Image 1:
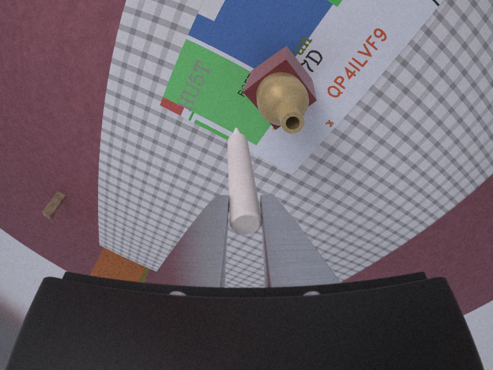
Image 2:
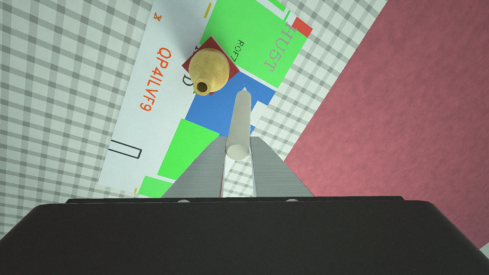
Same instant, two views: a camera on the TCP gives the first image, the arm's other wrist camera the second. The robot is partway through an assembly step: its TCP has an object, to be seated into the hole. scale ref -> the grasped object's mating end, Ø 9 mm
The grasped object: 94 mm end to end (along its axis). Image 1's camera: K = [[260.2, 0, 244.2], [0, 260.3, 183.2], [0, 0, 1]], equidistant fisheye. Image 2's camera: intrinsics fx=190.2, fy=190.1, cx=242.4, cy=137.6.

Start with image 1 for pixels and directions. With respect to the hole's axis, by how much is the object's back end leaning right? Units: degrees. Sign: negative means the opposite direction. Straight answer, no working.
4
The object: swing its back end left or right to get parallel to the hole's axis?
left
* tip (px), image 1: (236, 128)
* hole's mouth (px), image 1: (292, 123)
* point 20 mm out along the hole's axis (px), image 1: (297, 134)
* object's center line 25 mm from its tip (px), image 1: (237, 144)
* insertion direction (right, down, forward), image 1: [0.00, -0.58, 0.81]
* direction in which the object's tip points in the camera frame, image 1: [-0.07, -0.57, 0.82]
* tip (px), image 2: (244, 88)
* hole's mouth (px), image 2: (202, 87)
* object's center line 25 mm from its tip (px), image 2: (243, 99)
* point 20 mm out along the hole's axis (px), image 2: (198, 95)
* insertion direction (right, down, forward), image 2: [-0.02, -0.56, 0.83]
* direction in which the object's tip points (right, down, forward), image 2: [0.05, -0.57, 0.82]
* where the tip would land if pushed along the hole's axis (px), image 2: (244, 85)
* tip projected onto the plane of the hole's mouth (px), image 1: (236, 124)
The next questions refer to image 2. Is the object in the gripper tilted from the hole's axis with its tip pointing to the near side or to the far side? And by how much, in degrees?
1° to the near side
